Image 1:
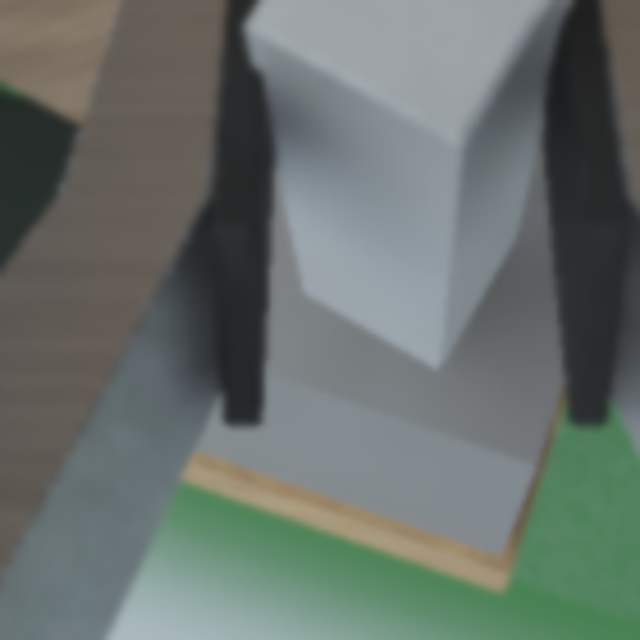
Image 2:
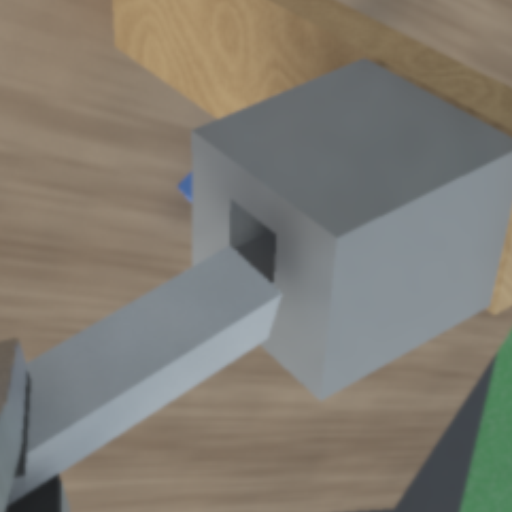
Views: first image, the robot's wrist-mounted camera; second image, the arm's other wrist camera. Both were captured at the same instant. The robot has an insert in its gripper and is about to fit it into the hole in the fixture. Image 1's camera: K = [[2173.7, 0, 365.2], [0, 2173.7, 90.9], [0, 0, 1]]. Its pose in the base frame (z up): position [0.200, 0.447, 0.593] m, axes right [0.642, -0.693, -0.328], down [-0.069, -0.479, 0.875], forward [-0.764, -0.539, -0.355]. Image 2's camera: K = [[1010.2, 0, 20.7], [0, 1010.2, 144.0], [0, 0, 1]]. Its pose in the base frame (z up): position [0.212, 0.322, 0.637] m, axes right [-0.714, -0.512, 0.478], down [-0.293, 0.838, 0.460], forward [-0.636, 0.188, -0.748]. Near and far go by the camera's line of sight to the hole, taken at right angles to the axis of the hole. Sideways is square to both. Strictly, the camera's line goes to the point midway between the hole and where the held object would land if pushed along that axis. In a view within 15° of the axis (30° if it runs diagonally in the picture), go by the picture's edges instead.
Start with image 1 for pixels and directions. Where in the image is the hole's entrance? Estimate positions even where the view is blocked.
[439, 187]

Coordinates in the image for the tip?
[410, 266]

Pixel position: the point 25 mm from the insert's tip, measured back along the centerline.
[412, 184]

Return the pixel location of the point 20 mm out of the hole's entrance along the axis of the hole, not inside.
[451, 92]

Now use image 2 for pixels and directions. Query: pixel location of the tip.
[250, 291]

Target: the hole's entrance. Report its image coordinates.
[251, 243]

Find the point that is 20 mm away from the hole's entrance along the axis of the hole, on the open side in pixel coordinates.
[152, 290]

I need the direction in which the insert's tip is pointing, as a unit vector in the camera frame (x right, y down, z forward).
[0.82, -0.38, 0.42]

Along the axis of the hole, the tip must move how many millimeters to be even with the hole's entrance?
7.8 mm

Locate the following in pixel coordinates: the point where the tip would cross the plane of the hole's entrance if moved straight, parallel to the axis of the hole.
[289, 271]

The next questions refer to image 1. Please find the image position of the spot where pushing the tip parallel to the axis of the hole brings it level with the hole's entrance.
[407, 296]

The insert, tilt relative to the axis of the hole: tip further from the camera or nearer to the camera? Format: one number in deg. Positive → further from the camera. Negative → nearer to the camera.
5.7

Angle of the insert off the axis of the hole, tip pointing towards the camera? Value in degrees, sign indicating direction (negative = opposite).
-5.7

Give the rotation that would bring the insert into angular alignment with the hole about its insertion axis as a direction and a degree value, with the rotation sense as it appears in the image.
anticlockwise 11.2 deg

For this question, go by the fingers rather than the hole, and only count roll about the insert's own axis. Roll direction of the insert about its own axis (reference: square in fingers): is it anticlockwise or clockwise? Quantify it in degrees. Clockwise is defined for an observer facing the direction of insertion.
Clockwise, 30.4°

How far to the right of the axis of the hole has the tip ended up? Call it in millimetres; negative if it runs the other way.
-1.5

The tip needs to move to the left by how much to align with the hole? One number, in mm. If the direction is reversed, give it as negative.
-1.5

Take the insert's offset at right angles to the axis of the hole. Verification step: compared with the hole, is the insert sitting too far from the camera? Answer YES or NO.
NO

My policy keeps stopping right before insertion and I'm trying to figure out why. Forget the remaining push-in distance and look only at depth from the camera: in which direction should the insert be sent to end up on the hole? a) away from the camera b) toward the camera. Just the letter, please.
a

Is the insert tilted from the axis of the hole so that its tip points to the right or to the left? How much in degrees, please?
Right, 0.8°

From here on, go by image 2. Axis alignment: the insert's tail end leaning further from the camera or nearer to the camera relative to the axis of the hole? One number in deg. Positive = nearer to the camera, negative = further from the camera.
4.0
